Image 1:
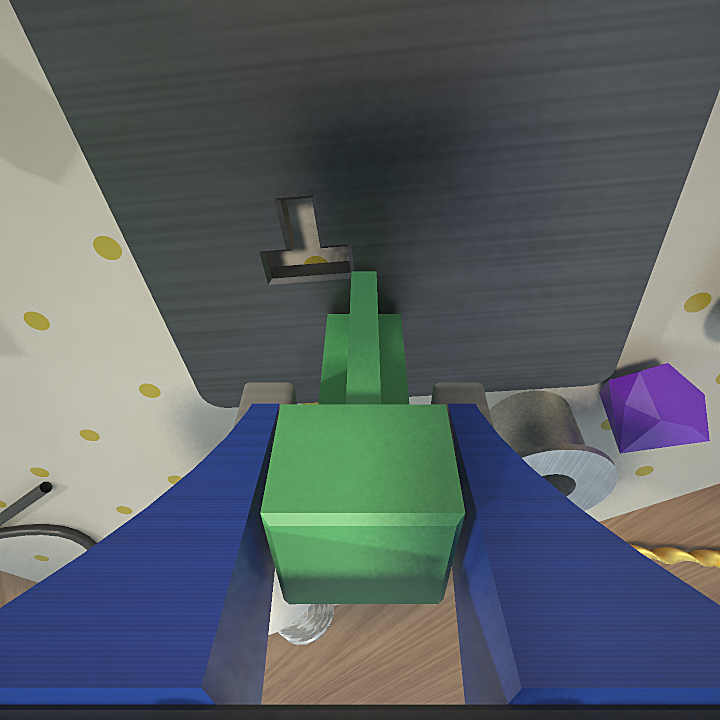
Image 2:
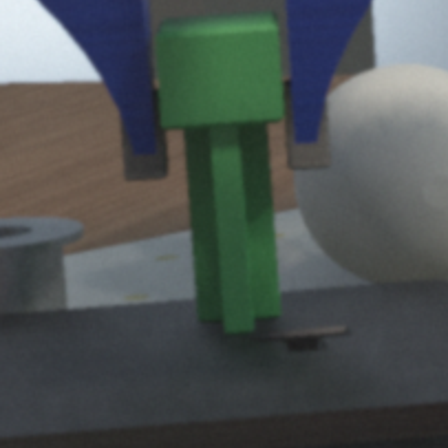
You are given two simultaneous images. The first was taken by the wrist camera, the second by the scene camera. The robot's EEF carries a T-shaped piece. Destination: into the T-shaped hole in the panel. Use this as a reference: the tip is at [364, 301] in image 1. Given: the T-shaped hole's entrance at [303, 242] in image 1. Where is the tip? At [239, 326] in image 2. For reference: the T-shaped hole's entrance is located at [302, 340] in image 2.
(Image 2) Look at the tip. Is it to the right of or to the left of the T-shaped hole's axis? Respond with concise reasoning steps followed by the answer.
Tip at [239, 326], T-shaped hole at [302, 340]
Gap along the axis ≈ 0.4 mm
Pushed straight in, it lands at [239, 327]
Its miss has a component of 62.3 px left
Scale that way ≈ 5.18 px/mm
Offset = 62.3 / 5.18 = 12.0 mm
So: left
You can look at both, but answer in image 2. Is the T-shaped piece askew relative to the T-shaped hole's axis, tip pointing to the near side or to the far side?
far side
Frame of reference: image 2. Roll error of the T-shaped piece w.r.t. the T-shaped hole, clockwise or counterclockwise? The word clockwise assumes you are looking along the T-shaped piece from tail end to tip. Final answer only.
clockwise
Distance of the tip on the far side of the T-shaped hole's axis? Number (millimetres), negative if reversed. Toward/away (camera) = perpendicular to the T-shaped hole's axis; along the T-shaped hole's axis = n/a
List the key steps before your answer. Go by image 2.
Image 2: tip at [239, 326], T-shaped hole at [302, 340]
Image 1: tip at [364, 301], T-shaped hole at [303, 242]
Let g be the gap along the axis, d the offset away from image 2's camera, and s the offset to the right in image 2
s ≈ -12.0 mm
In image 2 it looks 3.6 mm out along the axis: 0.98 g + 0.22 d = 3.6
In image 1 it looks 9.7 mm out along the axis: 0.5 g + 0.84 d + 0.24 s = 9.7
Solving: g = 0.4 mm, d = 14.8 mm
So: 14.8
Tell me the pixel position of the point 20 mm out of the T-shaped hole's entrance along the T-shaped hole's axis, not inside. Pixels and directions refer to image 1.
[292, 299]
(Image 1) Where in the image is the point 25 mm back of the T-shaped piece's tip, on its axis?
[363, 378]
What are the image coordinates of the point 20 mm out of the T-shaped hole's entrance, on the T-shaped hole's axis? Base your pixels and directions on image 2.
[296, 237]
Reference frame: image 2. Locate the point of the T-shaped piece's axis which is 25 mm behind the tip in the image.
[230, 201]
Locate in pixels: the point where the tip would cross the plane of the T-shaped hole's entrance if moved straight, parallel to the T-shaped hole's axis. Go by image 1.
[364, 300]
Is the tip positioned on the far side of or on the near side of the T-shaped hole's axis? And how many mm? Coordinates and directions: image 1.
far side, 13.1 mm
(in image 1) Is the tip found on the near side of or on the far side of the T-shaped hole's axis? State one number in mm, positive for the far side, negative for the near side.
13.1
